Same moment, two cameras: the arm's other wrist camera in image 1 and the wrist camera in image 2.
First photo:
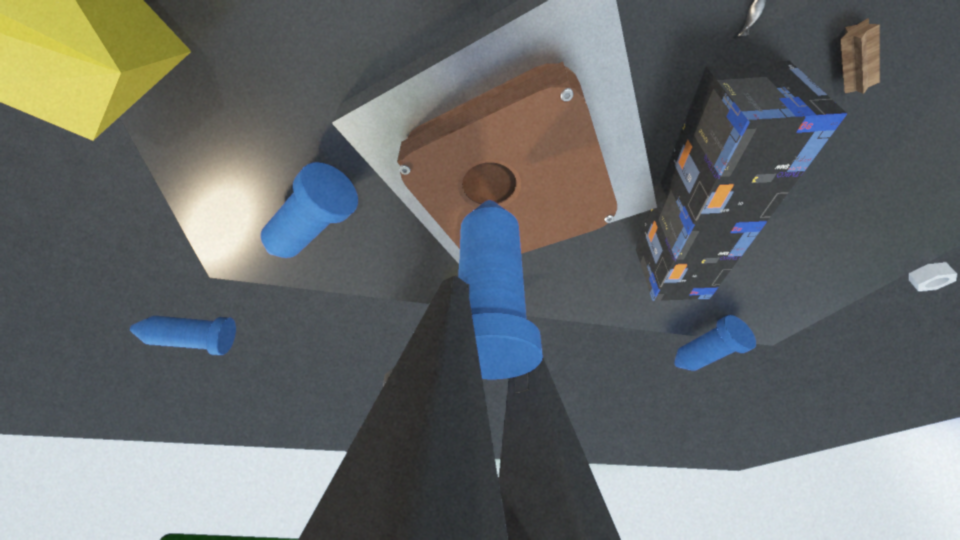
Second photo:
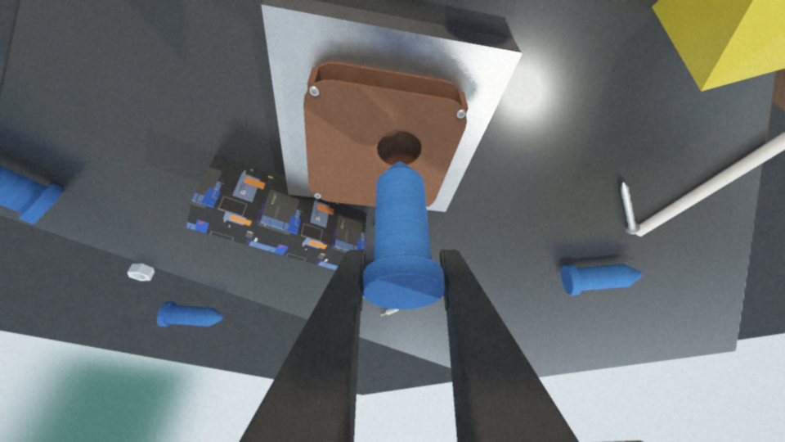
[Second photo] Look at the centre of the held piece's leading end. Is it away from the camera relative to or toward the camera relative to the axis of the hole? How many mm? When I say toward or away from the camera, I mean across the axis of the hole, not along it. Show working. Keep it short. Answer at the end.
The second photo: leading end at (399, 165), hole at (399, 150)
The first photo: leading end at (489, 205), hole at (489, 186)
Let g be the gap along the axis, d the offset away from the second photo's camera, and s the offset to the right in the second photo
s ≈ 0.0 mm
In the second photo it looks 7.5 mm out along the axis: 0.64 g + 0.77 d = 7.5
In the first photo it looks 7.8 mm out along the axis: 0.64 g - 0.46 d - 0.61 s = 7.8
Solving: g = 12.0 mm, d = -0.2 mm
Answer: Toward, 0.2 mm
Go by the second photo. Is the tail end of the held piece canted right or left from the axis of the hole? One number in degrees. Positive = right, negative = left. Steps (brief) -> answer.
Leading end at (399, 165)
50 mm back along its center line: (402, 247)
If it were straight, that would be at (401, 247)
The difference has a component of 0.9 px right
At about 2.39 px/mm, that's 0.9 / 2.39 = 0.4 mm
Its tail end leans asin(0.4 / 50) = 0° that way
Answer: 0
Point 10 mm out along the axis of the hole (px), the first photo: (489, 201)
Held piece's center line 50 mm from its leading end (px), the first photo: (491, 304)
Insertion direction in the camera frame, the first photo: [0.00, -0.79, 0.61]
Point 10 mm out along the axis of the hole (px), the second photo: (399, 163)
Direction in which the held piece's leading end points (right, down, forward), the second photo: [-0.01, -0.79, 0.61]
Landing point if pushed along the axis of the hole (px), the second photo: (399, 150)
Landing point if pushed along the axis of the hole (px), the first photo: (489, 186)
